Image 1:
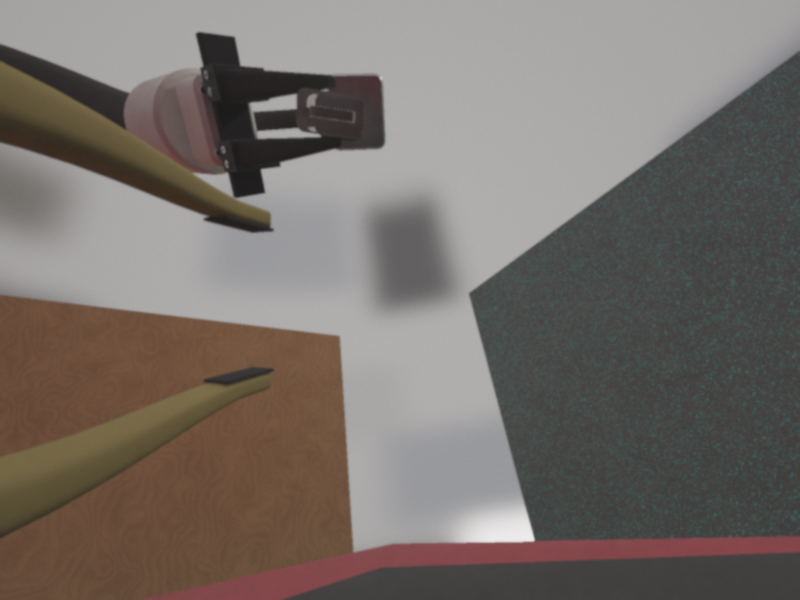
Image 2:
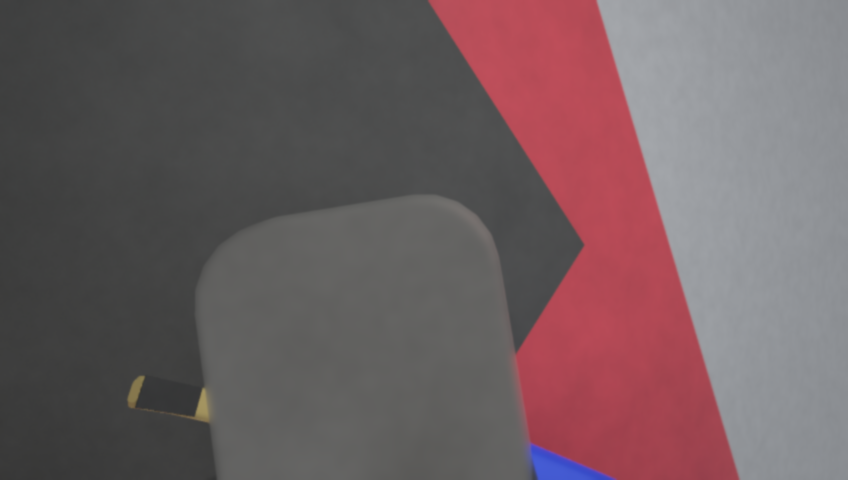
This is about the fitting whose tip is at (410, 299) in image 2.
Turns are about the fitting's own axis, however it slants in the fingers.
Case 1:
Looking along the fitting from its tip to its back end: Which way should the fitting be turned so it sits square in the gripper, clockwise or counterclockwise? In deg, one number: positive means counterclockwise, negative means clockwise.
10

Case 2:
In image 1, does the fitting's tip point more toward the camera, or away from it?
toward
